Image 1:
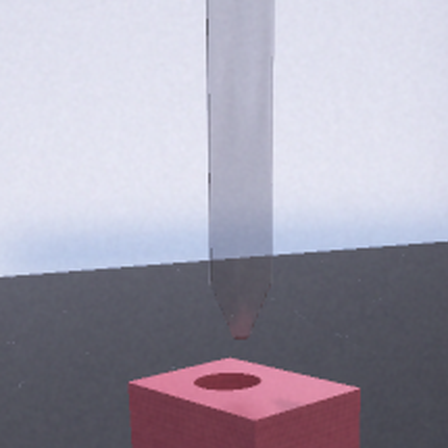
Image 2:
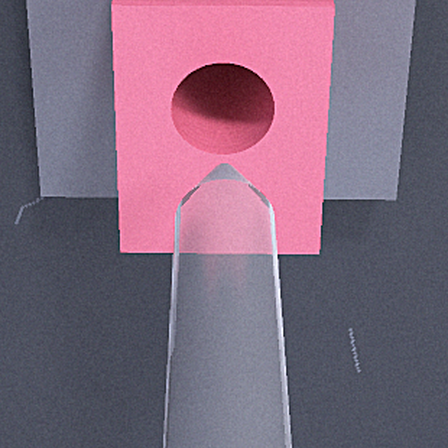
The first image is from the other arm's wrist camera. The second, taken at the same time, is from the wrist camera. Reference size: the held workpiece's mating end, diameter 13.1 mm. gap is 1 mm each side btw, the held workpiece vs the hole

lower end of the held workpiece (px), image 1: (240, 337)
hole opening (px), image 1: (227, 381)
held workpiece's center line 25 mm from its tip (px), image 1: (240, 219)
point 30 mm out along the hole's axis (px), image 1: (223, 245)
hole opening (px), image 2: (222, 109)
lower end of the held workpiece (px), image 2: (224, 173)
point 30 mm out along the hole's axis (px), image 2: (224, 223)
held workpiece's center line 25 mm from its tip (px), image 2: (225, 283)
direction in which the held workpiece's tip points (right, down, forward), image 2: [0.03, -0.51, 0.86]
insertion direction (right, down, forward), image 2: [0.03, -0.49, 0.87]
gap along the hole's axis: 10.5 mm
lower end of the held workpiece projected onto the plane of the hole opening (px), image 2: (223, 136)
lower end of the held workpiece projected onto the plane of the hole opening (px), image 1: (241, 384)
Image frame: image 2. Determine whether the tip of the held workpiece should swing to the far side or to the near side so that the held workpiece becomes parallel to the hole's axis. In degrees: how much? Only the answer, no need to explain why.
far side, 2°
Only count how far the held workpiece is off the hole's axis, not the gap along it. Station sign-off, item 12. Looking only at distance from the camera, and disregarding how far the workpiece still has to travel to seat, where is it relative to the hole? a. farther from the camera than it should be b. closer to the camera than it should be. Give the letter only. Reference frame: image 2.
a
